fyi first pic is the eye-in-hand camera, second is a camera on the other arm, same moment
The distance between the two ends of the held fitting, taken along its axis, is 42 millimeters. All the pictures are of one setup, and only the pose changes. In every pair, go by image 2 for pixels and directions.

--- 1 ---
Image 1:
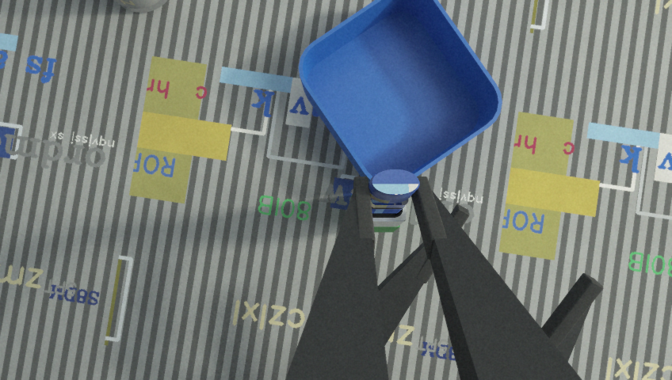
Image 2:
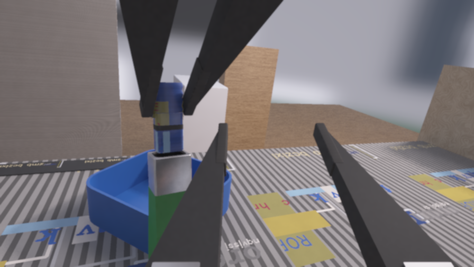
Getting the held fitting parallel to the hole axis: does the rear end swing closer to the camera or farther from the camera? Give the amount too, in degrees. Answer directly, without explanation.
0 degrees

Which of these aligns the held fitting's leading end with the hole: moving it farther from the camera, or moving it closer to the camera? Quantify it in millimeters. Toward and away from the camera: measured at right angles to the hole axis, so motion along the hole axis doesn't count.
0.0 mm

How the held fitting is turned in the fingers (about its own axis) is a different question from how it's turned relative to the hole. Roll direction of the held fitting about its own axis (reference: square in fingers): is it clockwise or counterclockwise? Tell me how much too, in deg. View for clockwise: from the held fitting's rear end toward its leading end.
0 degrees

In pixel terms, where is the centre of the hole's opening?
(169, 153)

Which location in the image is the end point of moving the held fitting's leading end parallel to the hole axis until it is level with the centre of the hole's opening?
(169, 153)

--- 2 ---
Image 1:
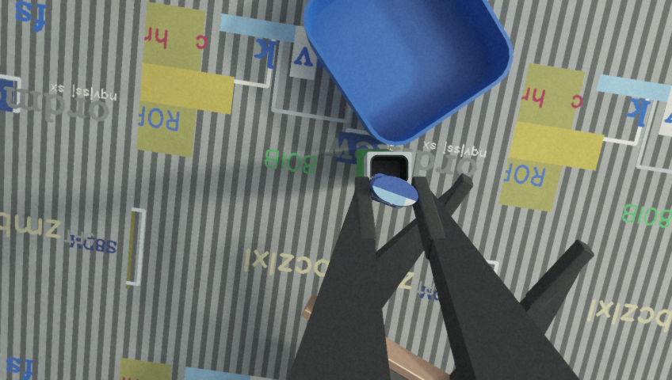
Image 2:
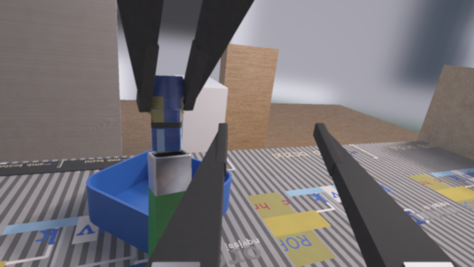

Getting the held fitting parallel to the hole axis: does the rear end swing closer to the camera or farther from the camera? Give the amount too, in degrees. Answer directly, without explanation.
2 degrees farther

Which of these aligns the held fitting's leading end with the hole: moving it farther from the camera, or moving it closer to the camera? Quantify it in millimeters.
11.9 mm farther

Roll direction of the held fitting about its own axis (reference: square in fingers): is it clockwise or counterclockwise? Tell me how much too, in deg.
20 degrees clockwise

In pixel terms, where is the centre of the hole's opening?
(169, 153)

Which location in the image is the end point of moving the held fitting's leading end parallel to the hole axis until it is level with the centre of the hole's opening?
(167, 158)

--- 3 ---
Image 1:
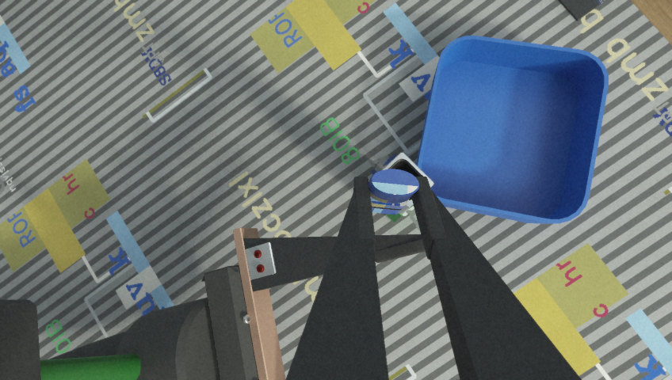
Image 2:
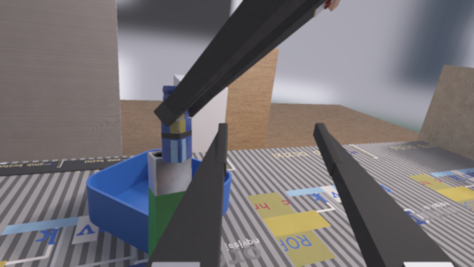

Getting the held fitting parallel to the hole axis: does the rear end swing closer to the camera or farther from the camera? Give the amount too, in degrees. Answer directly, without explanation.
0 degrees

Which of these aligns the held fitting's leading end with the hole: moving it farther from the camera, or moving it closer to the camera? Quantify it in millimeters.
15.6 mm farther

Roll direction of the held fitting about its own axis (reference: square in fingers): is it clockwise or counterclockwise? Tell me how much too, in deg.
6 degrees clockwise

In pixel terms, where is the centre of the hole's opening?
(169, 153)

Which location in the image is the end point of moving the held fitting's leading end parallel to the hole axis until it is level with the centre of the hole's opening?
(177, 159)
